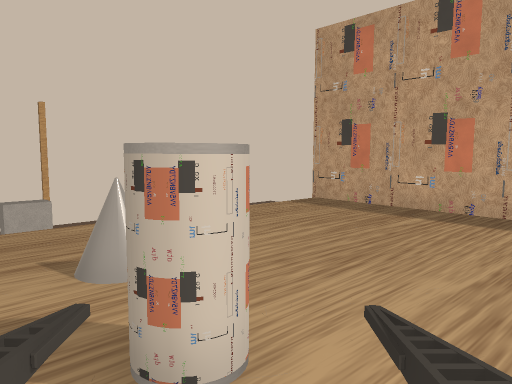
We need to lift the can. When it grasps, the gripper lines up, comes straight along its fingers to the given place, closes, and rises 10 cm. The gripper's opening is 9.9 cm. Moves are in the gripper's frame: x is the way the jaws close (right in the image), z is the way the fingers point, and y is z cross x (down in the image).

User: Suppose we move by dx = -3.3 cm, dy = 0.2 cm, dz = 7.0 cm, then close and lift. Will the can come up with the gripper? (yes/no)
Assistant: yes
